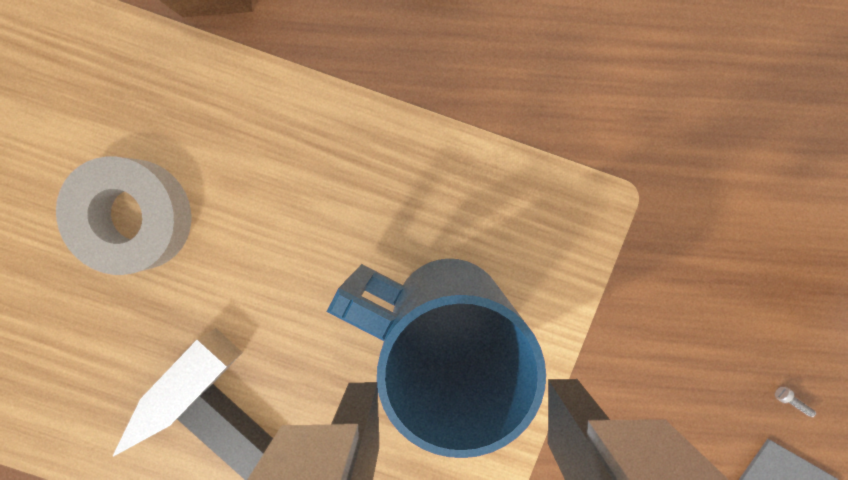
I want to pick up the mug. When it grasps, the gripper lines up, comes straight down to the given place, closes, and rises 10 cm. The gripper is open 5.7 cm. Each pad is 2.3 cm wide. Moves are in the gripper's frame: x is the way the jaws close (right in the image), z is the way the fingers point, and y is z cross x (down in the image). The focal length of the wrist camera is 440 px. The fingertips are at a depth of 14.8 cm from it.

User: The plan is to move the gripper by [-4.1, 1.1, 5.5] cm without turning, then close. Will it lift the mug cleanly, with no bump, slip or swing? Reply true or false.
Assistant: true

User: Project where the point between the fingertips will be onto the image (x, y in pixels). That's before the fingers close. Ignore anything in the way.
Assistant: [364, 379]

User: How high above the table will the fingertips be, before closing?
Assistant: 7.5 cm

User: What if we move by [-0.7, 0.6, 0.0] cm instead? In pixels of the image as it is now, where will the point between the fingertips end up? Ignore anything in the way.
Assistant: [441, 430]

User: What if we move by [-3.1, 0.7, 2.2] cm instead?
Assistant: [379, 402]

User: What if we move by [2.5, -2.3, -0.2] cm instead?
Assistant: [540, 347]

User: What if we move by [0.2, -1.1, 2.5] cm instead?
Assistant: [463, 354]
